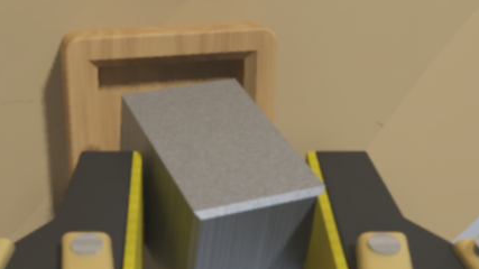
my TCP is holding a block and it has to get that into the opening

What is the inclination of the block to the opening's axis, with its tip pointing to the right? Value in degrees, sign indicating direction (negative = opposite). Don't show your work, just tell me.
-9
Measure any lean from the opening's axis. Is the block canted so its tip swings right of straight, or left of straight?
Left
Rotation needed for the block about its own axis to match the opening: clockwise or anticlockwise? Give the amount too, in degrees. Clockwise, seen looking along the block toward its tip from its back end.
1° clockwise
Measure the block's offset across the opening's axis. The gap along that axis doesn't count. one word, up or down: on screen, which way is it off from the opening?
up
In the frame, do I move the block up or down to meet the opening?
down
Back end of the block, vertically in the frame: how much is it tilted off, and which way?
18°, down
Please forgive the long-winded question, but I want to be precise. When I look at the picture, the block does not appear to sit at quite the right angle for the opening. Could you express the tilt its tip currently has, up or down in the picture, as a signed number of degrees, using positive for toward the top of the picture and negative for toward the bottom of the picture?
+18°
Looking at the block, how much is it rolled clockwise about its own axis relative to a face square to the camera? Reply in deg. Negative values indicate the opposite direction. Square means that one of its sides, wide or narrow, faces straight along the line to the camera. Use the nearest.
31
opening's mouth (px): (175, 138)
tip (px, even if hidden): (173, 134)
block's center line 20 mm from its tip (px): (214, 195)
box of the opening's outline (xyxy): [98, 60, 247, 213]
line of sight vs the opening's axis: 22°
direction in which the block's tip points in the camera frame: [-0.37, -0.61, 0.70]
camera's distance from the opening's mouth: 15.9 cm
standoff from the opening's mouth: 0.0069 m
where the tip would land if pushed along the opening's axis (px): (165, 124)
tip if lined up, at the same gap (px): (183, 148)
